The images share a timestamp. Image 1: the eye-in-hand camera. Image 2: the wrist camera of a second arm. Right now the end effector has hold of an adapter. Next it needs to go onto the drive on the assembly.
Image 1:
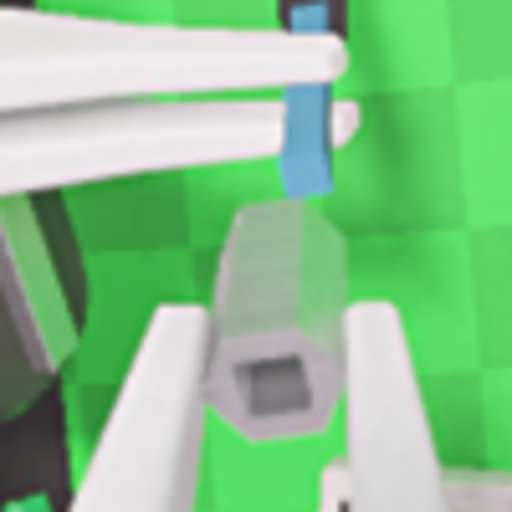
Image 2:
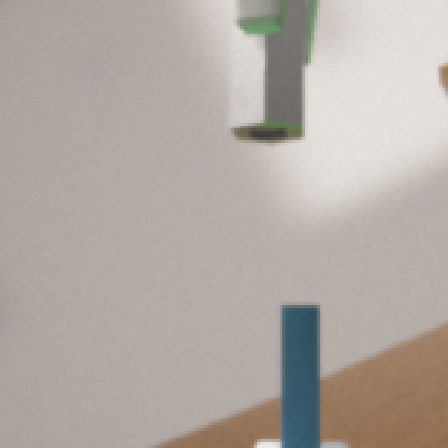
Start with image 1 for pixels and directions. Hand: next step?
Move the adapter 2.2 mm right and 5.3 mm farther from the camera. Then slide it straight on.
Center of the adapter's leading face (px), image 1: [283, 248]
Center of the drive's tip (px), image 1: [305, 175]
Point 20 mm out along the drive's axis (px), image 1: [302, 246]
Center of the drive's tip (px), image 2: [300, 304]
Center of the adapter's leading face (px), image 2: [268, 134]
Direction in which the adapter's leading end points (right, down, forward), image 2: [0.00, 1.00, -0.09]
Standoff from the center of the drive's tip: 29.8 mm
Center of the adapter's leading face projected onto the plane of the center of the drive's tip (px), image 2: [266, 304]
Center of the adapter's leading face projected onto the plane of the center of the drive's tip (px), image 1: [291, 139]
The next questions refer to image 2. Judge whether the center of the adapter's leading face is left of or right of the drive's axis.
Left
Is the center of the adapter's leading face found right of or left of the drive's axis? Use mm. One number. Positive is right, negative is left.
-5.7
